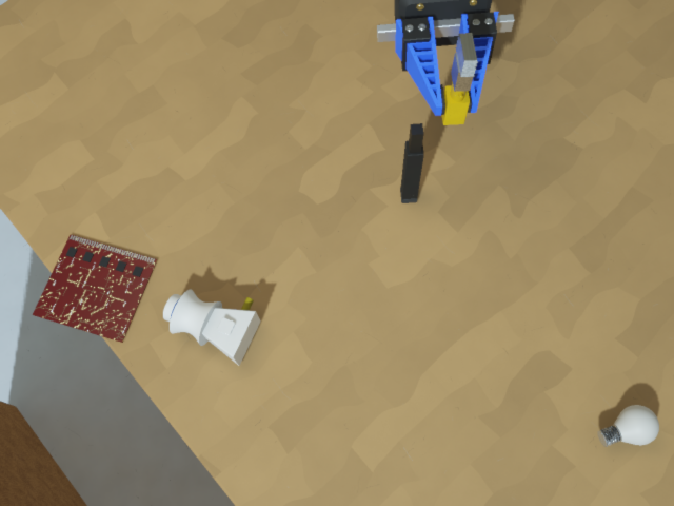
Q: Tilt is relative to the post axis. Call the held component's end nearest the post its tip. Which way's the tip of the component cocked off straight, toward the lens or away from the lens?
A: Toward
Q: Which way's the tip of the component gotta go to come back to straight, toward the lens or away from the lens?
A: Away
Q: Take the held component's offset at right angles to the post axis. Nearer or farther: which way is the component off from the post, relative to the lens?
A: Farther
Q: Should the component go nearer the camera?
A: Yes
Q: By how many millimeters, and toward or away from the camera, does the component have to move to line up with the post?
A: 6.5 mm toward the camera.
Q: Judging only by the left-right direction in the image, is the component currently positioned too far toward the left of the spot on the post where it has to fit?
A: No
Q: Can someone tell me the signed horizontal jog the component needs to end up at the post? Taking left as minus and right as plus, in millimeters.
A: -21.5 mm
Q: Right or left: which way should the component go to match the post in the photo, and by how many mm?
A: Left, 21.5 mm
